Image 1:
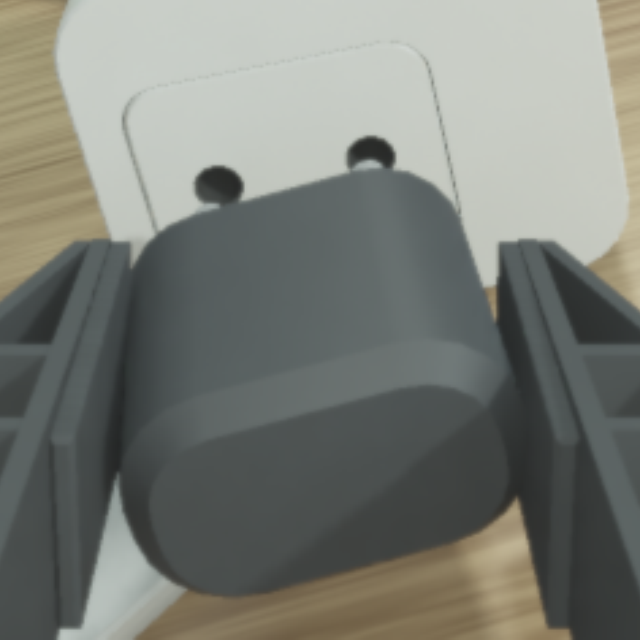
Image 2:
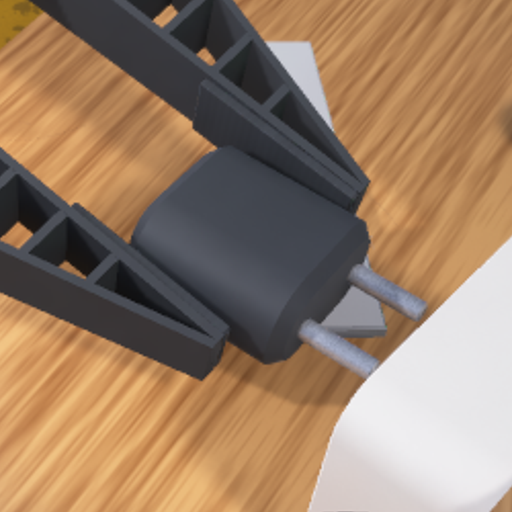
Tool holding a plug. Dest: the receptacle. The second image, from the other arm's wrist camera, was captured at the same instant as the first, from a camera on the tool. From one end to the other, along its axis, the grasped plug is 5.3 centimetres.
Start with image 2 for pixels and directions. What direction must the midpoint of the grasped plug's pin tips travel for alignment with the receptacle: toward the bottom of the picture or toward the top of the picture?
down
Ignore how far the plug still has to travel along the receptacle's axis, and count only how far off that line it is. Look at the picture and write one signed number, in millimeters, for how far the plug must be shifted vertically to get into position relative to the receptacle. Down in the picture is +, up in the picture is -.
+1.3 mm
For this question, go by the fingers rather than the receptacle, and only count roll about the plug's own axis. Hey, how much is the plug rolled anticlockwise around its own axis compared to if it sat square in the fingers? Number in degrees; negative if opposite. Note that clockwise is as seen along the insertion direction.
15
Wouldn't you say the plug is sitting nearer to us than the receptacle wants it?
Yes
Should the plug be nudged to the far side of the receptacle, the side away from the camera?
Yes
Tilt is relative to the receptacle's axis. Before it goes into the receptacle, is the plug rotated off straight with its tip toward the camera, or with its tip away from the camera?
It's rotated with its tip away from the camera.
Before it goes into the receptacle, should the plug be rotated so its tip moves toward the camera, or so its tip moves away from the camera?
It should be rotated so its tip moves toward the camera.
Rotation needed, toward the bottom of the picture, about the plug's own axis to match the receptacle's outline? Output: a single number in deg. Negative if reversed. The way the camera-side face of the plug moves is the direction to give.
2
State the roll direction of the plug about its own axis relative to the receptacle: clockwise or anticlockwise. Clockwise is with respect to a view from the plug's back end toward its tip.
anticlockwise
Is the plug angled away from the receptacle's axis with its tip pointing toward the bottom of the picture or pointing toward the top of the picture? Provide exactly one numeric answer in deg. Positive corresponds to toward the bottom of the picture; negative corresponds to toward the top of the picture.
-3
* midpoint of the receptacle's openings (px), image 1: (294,172)
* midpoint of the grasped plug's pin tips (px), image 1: (289,196)
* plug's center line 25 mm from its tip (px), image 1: (305,314)
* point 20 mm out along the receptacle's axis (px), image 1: (292,266)
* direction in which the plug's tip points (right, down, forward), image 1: [-0.08, -0.36, 0.93]
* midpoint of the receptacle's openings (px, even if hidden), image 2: (435,373)
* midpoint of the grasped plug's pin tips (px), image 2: (399,342)
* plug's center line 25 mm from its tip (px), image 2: (288,275)
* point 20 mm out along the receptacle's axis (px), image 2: (347,316)
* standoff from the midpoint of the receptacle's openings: 0.0085 m
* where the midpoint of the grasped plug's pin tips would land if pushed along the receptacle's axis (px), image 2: (437,367)
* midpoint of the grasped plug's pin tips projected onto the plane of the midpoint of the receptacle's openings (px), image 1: (290,159)
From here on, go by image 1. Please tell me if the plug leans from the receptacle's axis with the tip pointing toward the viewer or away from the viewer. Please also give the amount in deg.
3 deg away
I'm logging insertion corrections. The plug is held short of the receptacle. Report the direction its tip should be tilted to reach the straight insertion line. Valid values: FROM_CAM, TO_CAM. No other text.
TO_CAM
